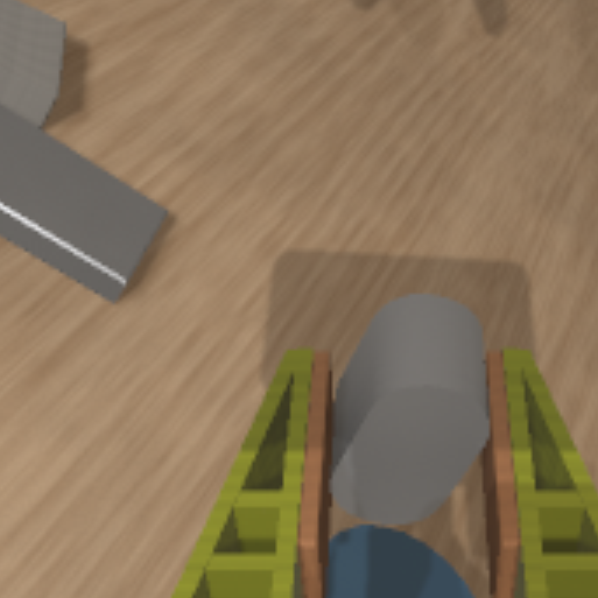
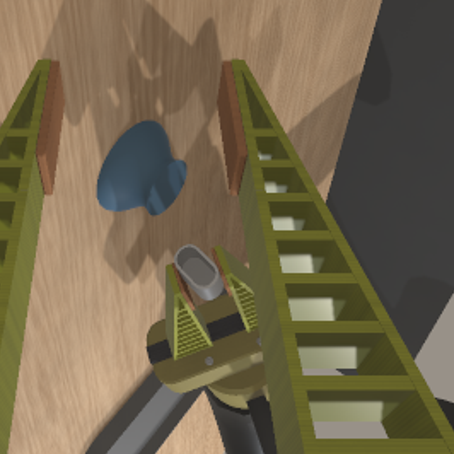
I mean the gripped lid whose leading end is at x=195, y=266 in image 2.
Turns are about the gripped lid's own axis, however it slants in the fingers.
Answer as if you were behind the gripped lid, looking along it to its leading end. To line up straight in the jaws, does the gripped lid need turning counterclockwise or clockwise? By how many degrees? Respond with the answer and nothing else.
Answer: 24 degrees counterclockwise
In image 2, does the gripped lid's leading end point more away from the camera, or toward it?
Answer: toward
